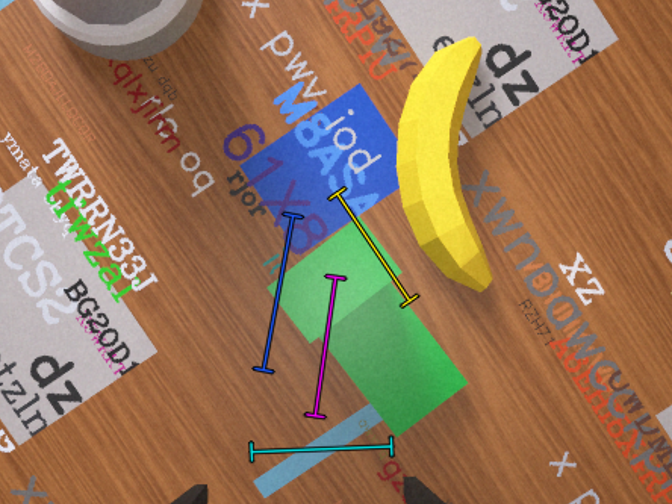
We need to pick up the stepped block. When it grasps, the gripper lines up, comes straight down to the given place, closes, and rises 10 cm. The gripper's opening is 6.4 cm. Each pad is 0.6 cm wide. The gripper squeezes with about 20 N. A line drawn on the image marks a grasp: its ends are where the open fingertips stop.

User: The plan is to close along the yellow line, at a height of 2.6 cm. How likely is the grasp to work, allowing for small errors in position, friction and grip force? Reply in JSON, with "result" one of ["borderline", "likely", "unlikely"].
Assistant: {"result": "likely"}
